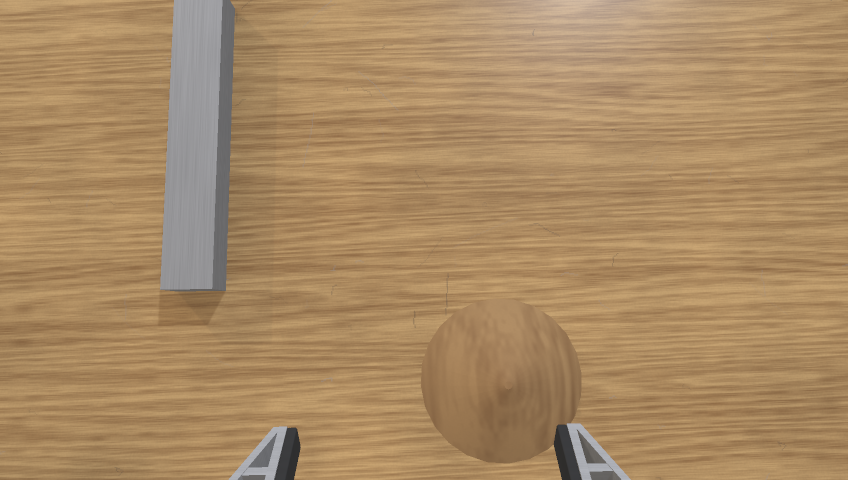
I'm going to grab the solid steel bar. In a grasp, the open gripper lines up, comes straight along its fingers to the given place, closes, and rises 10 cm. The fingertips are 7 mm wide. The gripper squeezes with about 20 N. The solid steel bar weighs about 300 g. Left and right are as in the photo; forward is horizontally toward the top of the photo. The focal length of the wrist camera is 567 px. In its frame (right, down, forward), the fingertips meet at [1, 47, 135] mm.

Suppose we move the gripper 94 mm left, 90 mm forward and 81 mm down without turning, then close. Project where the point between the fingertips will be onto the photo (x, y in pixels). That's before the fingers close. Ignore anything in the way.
[192, 162]

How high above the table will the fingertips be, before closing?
13 mm

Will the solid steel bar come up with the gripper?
Yes
